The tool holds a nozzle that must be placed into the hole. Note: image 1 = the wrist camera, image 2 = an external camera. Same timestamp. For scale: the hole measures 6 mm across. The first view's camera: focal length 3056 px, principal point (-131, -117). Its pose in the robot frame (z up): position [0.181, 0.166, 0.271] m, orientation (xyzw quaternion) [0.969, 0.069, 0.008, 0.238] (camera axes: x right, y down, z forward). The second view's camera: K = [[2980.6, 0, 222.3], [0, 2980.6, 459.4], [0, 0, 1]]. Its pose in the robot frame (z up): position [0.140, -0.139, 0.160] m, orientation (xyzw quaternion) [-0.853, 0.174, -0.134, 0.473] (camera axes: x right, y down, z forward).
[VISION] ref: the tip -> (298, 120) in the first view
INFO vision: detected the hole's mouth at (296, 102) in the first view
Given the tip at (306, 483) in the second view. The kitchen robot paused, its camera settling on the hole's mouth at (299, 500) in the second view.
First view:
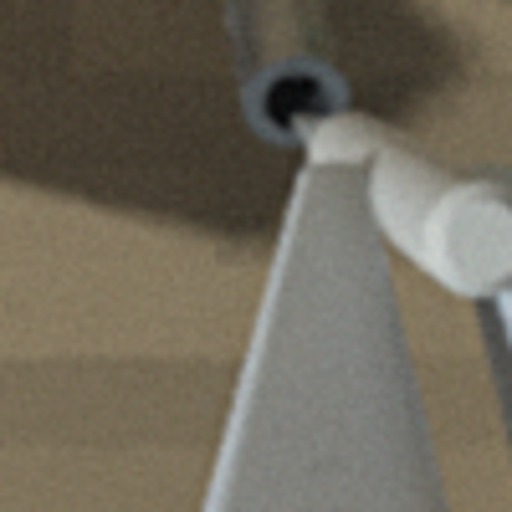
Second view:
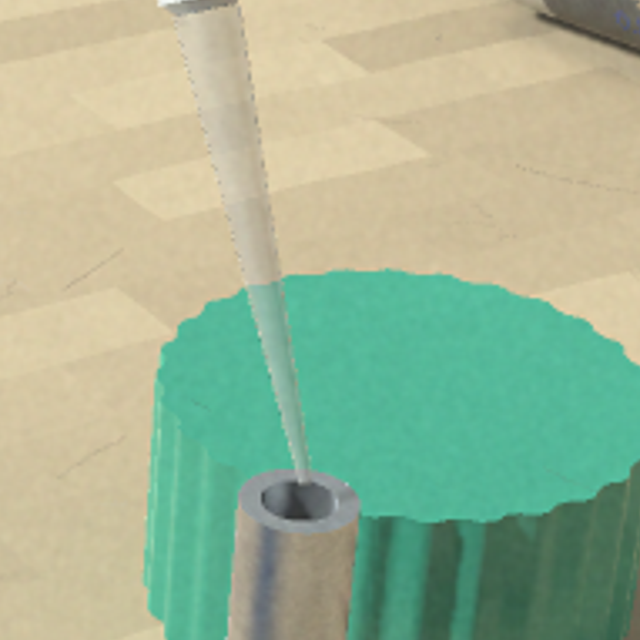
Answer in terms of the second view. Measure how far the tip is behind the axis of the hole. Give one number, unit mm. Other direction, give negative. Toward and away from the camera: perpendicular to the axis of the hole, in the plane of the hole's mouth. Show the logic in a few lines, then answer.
The second view: tip at (306, 483), hole at (299, 500)
The first view: tip at (298, 120), hole at (296, 102)
Let g be the gap along the axis, d the offset away from the second view's camera, and s the offset to the right in the second view
s ≈ 0.4 mm
In the second view it looks 1.3 mm out along the axis: 0.85 g + 0.53 d = 1.3
In the first view it looks 1.6 mm out along the axis: 0.53 g - 0.54 d + 0.65 s = 1.6
Solving: g = 1.9 mm, d = -0.6 mm
Answer: -0.6
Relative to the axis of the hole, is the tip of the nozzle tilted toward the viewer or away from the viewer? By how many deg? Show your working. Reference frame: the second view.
If it were straight, the nozzle would be seen about 59° from end-on
It's seen about 81° from end-on
Its back end leans 81 - 59 = 22° away from the viewer, so its tip points toward the viewer
Answer: Toward, 22 deg
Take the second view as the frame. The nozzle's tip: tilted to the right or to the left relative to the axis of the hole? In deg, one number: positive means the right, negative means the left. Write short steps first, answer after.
Tip at (306, 483)
30 mm back along its center line: (224, 94)
If it were straight, that would be at (339, 122)
The difference has a component of 120.8 px to the left
At about 13.77 px/mm, that's 120.8 / 13.77 = 8.8 mm
Its back end leans asin(8.8 / 30) = 17° that way, so its tip points to the right
Answer: +17
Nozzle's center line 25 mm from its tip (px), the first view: (333, 142)
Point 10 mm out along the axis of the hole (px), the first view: (308, 163)
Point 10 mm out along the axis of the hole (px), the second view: (309, 387)
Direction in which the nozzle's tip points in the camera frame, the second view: [0.21, 0.97, 0.14]
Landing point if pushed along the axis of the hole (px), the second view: (304, 504)
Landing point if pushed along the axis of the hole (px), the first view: (295, 108)
